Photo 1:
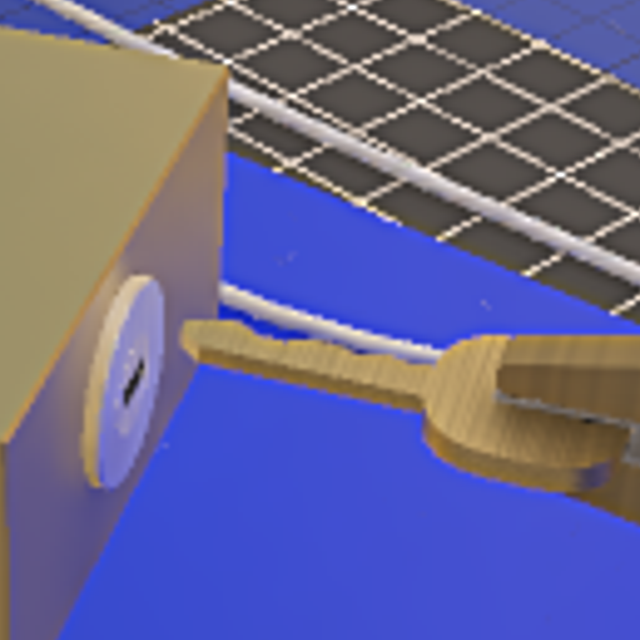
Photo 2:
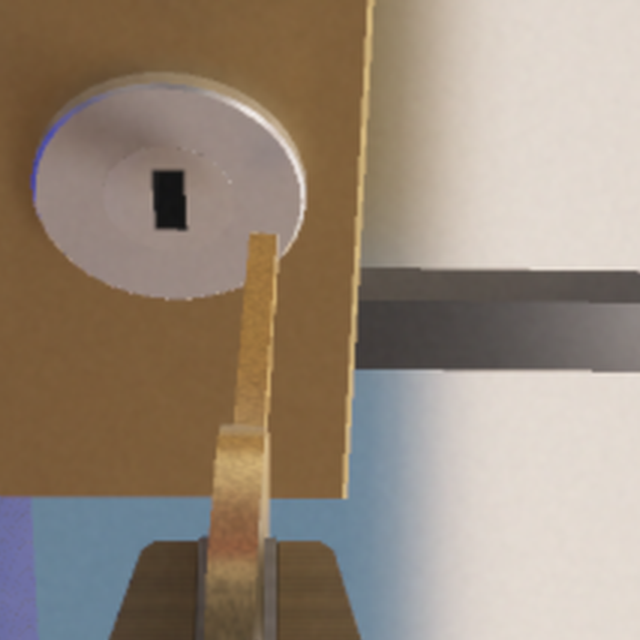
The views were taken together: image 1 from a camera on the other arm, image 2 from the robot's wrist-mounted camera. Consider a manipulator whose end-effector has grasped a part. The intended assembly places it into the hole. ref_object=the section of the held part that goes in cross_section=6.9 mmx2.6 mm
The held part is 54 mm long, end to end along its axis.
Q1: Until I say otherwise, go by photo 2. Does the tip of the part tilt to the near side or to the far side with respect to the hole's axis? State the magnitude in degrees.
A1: 0°
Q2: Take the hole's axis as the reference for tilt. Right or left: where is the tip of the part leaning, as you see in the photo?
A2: right
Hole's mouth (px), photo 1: [133, 383]
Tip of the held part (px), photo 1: [183, 332]
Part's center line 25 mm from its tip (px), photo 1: [385, 379]
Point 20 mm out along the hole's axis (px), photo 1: [291, 415]
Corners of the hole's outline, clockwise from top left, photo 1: [142, 356], [142, 377], [123, 411], [124, 390]
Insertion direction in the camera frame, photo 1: [-0.96, -0.19, 0.23]
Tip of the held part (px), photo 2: [264, 240]
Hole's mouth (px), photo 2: [169, 200]
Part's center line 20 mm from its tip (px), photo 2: [253, 390]
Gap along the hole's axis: 0.0062 m
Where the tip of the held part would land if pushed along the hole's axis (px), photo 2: [265, 199]
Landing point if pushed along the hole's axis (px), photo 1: [133, 322]
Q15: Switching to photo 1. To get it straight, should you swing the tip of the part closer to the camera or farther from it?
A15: farther
